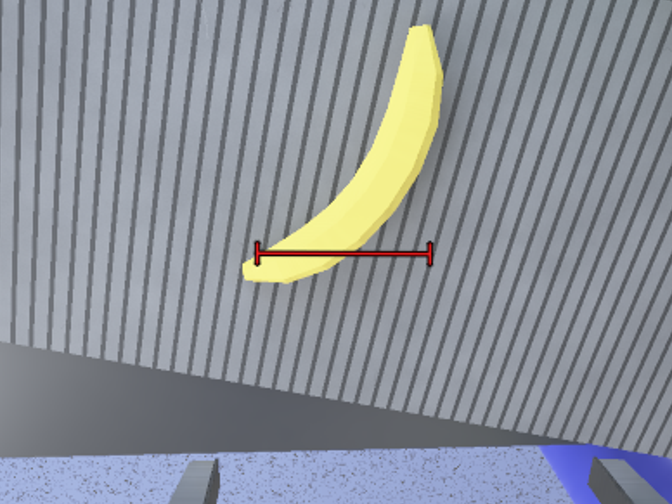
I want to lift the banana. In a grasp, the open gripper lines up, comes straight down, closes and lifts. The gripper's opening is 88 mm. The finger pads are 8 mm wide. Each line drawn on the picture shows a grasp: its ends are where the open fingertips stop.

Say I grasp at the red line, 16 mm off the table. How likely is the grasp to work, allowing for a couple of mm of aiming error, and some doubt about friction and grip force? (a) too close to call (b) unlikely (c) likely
b
